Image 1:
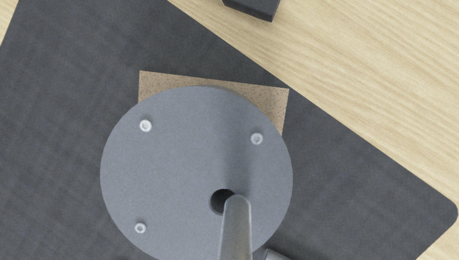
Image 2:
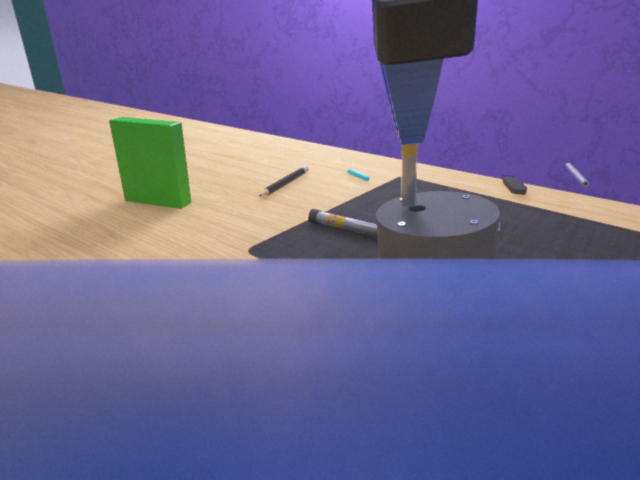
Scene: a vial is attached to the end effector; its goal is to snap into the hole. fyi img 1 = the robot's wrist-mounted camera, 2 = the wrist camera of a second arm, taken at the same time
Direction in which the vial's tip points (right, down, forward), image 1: [0.06, -0.33, 0.94]
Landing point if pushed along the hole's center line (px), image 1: (237, 201)
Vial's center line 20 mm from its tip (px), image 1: (235, 245)
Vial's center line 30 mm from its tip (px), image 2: (409, 156)
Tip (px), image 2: (408, 205)
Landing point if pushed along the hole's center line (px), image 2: (408, 209)
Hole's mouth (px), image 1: (223, 202)
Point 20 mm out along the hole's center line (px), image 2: (416, 177)
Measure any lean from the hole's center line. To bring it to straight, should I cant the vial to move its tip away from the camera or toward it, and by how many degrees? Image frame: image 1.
Tip away from the camera, 7.4°
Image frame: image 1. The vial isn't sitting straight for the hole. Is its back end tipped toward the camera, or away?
Away
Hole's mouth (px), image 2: (417, 208)
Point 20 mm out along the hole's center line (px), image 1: (221, 232)
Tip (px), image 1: (237, 204)
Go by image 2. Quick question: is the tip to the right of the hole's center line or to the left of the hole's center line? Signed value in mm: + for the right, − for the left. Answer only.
-5.2
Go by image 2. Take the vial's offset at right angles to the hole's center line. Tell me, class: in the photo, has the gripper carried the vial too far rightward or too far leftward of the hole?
It has carried it too far leftward.
